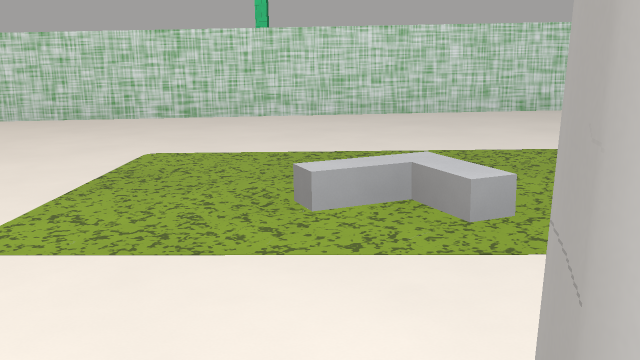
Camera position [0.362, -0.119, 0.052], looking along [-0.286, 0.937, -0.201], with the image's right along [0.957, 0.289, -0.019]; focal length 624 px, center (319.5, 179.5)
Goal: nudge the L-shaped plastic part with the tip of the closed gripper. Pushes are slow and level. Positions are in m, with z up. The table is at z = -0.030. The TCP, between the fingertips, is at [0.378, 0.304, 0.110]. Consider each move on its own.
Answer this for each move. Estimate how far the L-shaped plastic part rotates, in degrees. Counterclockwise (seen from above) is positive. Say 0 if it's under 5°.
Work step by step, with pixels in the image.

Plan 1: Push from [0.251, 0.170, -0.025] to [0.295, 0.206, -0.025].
Center of mass: [405, 182]
Path: [276, 207] to [375, 195]
The line of the push goes through the center of mass.
That leaves almost no lever to turn it.
Answer: 0

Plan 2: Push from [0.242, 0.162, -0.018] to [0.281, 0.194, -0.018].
Center of mass: [405, 182]
Path: [255, 195] to [344, 186]
The line of the push goes through the center of mass.
That leaves almost no lever to turn it.
Answer: 0

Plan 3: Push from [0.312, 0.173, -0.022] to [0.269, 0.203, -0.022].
Center of mass: [405, 182]
Path: [397, 206] to [329, 189]
Looking along the push, its line passes 0.035 m left of the center of mass.
Pushing on the left turns it clockwise.
Answer: -19

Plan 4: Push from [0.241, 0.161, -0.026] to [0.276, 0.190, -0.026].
Center of mass: [405, 182]
Path: [251, 212] to [334, 202]
The line of the push goes through the center of mass.
That leaves almost no lever to turn it.
Answer: 0
